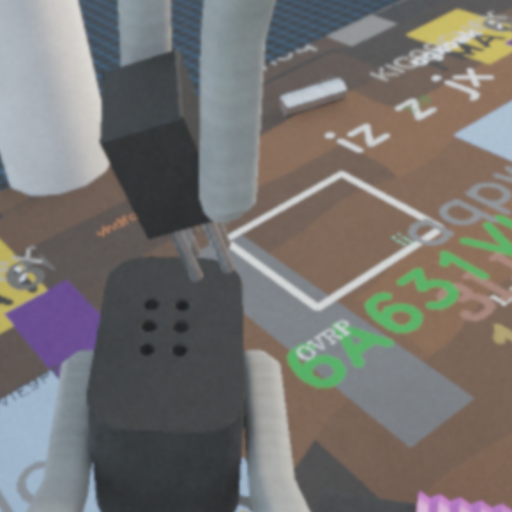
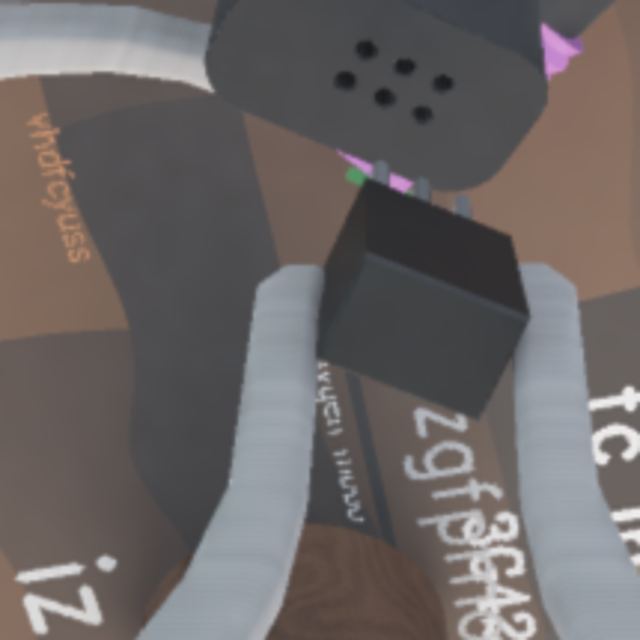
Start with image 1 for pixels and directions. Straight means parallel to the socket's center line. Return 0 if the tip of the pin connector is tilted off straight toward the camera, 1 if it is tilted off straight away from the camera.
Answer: 1

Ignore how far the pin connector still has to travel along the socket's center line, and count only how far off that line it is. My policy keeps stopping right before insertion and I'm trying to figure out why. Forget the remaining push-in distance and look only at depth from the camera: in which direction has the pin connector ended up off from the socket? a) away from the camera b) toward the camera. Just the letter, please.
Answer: a

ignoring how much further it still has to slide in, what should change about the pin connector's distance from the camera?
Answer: make it closer

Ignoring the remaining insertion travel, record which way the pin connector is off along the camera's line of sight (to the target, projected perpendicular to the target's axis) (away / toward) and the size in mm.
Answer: Away, 4.1 mm

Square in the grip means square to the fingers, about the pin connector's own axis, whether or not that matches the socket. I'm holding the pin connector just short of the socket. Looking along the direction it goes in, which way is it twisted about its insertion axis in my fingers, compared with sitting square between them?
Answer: Clockwise

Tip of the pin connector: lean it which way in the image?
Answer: Left

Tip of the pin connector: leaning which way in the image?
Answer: Right

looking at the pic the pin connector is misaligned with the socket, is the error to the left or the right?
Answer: to the right

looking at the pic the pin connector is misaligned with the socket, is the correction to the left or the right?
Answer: to the left

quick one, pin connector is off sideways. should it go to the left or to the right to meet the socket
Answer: to the left

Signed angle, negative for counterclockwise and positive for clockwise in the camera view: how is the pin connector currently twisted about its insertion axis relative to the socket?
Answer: -4.1°

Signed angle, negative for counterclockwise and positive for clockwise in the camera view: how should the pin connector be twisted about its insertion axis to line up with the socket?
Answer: 4.1°
